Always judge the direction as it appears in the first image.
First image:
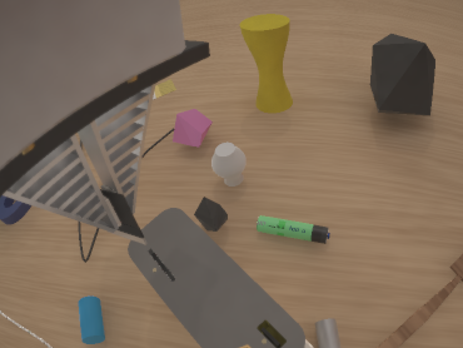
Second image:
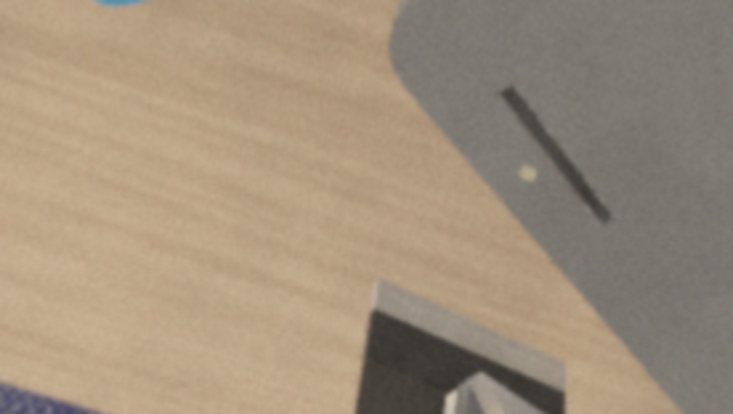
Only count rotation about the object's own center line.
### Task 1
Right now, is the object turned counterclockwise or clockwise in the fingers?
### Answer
counterclockwise
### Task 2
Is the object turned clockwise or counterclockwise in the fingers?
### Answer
counterclockwise
